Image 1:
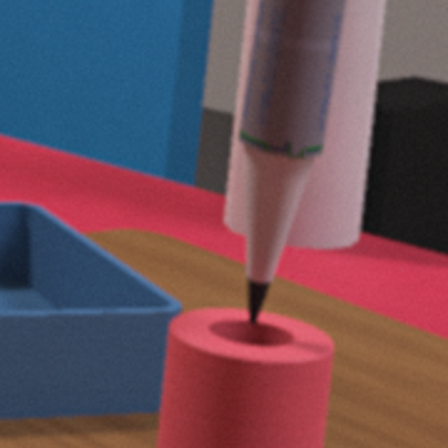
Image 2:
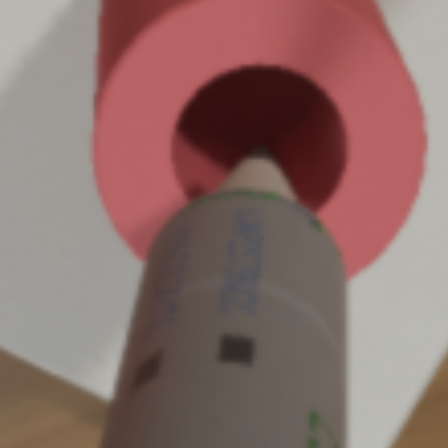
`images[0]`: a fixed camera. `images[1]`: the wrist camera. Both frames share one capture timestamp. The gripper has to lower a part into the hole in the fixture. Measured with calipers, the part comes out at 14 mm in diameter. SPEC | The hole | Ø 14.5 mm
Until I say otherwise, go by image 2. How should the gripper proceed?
Tilt the part's tail end 5 degrees right, pivoting on its leading end. Then slide it straight in.

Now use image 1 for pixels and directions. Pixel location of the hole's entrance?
(251, 332)

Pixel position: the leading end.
(252, 321)

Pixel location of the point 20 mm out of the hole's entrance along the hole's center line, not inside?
(264, 214)

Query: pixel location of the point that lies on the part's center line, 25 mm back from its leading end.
(275, 177)

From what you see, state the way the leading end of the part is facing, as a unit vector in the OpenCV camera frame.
[-0.13, 0.98, 0.15]

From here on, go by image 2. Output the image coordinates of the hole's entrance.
(259, 150)

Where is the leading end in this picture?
(260, 155)

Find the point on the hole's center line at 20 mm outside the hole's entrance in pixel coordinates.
(274, 226)

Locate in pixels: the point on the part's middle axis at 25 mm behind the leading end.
(247, 258)

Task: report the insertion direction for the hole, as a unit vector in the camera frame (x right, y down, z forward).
[0.00, -0.27, 0.96]

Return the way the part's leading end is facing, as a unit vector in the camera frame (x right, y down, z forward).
[0.09, -0.27, 0.96]

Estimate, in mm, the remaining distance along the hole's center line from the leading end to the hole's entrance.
2 mm

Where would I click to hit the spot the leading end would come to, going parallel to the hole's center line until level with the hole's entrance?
(258, 149)

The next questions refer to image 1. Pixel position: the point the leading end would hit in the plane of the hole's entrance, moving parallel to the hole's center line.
(251, 333)
